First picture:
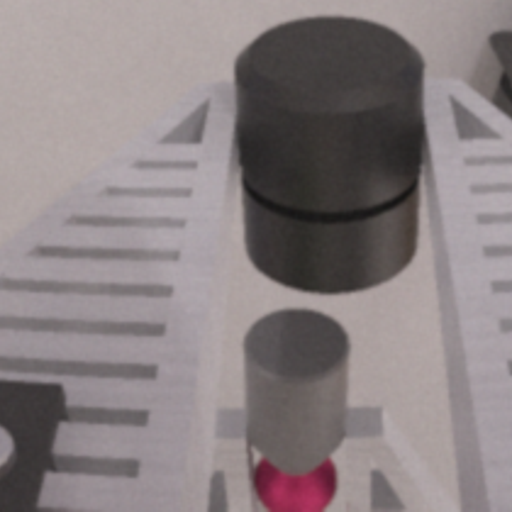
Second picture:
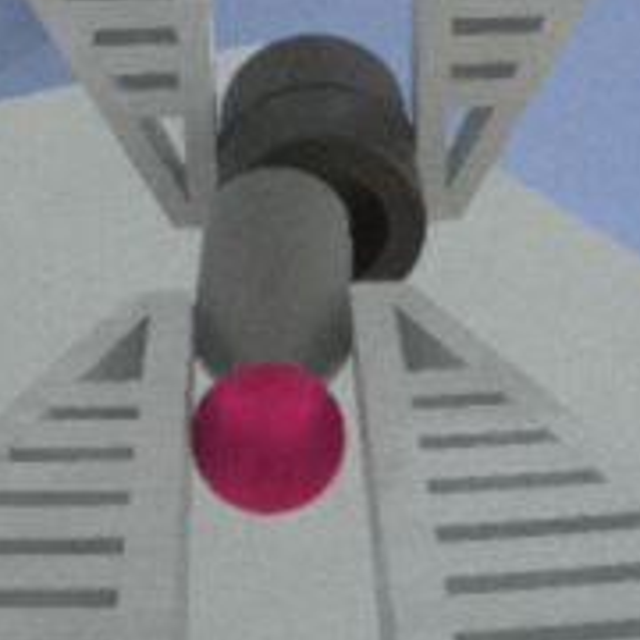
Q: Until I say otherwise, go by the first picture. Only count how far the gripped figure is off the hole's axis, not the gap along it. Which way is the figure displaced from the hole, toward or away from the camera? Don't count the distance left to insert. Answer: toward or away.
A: toward

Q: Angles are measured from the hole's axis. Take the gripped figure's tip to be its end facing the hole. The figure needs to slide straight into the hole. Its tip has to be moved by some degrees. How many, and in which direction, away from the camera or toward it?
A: 3 degrees, away from the camera.

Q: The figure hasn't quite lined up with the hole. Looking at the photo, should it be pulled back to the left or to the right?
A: It should be pulled back to the right.

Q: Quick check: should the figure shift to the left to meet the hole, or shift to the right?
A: It should shift to the right.

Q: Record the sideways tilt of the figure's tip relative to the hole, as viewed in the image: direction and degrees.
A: Right, 2°

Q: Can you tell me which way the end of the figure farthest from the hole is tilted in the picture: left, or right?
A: Left
